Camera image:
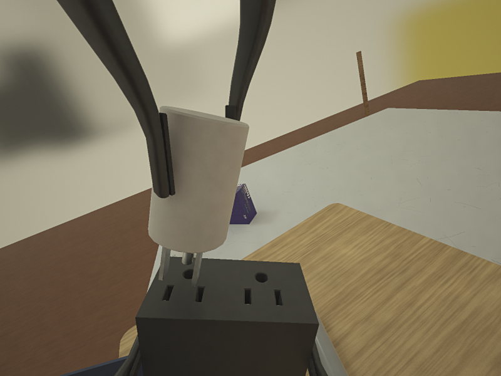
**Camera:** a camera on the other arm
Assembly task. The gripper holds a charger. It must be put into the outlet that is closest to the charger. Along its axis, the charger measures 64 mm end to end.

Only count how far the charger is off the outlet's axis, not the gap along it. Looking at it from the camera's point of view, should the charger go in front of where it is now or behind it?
front

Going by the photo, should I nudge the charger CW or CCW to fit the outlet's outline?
Nudge it 4° CCW.

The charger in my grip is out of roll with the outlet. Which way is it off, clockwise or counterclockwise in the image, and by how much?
Clockwise, by 4°.

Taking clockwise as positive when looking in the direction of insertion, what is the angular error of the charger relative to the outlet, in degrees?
4°

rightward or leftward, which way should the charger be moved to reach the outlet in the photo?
rightward

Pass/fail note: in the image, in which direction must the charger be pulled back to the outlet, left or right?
Right

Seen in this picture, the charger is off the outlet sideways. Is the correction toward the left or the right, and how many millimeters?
Toward the right, 1.4 mm

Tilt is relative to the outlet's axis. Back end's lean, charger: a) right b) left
a

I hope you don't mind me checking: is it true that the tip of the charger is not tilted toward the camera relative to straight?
No

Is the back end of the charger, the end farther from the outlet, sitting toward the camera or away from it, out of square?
Away from it
